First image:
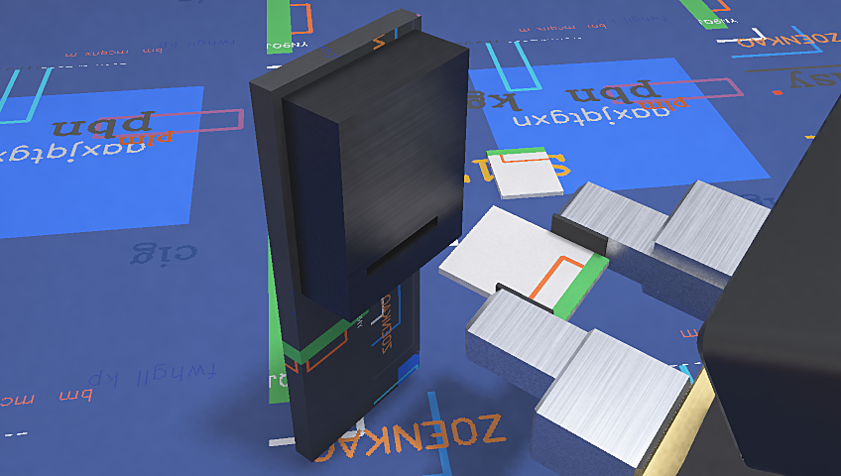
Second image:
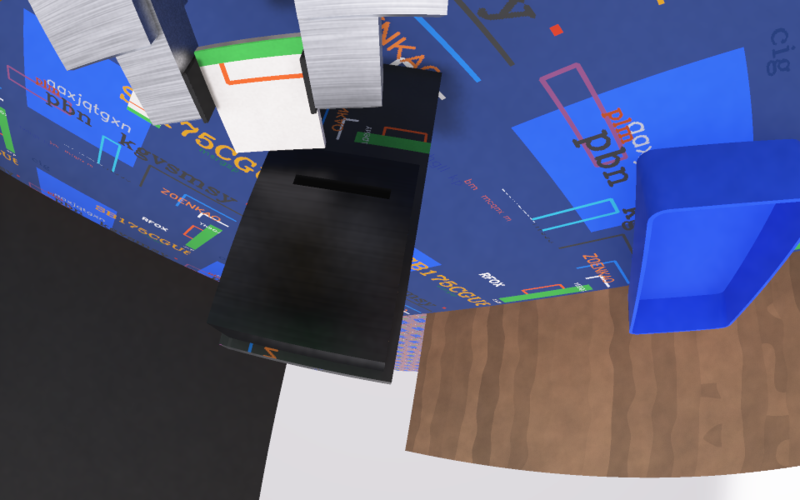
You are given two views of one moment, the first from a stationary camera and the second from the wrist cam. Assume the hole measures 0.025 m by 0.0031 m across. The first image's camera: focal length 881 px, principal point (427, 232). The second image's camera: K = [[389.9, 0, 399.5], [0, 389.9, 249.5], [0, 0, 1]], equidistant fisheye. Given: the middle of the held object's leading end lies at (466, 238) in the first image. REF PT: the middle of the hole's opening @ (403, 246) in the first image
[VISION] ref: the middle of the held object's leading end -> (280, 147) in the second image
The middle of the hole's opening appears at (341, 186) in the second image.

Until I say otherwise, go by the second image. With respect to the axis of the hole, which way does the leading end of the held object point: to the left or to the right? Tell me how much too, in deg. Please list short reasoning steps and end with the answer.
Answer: Leading end at (280, 147)
30 mm back along its center line: (249, 48)
If it were straight, that would be at (254, 54)
The difference has a component of 5.0 px to the left
At about 4.93 px/mm, that's 5.0 / 4.93 = 1.0 mm
Its tail end leans asin(1.0 / 30) = 2° that way, so its leading end points to the right
=> right, 2 degrees
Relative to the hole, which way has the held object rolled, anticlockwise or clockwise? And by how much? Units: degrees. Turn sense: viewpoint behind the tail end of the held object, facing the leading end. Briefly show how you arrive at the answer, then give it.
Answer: Across its leading end, its midline runs from (237, 150) to (325, 145)
Matched to the hole, that would run from (239, 145) to (324, 151)
So it's rolled about 9° anticlockwise
=> anticlockwise, 9 degrees
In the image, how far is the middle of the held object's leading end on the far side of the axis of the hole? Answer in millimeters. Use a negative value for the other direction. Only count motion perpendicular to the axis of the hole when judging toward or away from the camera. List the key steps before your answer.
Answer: The second image: leading end at (280, 147), hole at (341, 186)
The first image: leading end at (466, 238), hole at (403, 246)
Let g be the gap along the axis, d the offset away from the second image's camera, and s the offset to the right in the second image
s ≈ -13.1 mm
In the second image it looks 12.0 mm out along the axis: 0.56 g + 0.82 d + 0.1 s = 12.0
In the first image it looks 12.5 mm out along the axis: 0.86 g + 0.48 d - 0.15 s = 12.5
Solving: g = 5.2 mm, d = 12.7 mm
=> 12.7
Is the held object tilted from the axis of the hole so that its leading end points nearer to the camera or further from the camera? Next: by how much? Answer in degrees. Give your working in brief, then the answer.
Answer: Leading end at (280, 147)
30 mm back along its center line: (249, 48)
If it were straight, that would be at (254, 54)
The difference has a component of 7.7 px further from the camera
At about 2.67 px/mm, that's 7.7 / 2.67 = 2.9 mm
Its tail end leans asin(2.9 / 30) = 6° that way, so its leading end points nearer to the camera
=> nearer, 6 degrees
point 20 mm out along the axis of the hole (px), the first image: (474, 282)
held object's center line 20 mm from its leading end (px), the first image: (538, 273)
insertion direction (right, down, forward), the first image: [-0.78, -0.39, 0.49]
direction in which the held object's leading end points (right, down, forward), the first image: [-0.82, -0.41, 0.40]
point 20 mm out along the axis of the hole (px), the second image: (335, 133)
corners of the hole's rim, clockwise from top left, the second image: (296, 174), (391, 189), (389, 199), (292, 184)
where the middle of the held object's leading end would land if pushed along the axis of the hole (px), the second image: (283, 159)
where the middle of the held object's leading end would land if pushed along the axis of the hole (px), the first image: (449, 229)
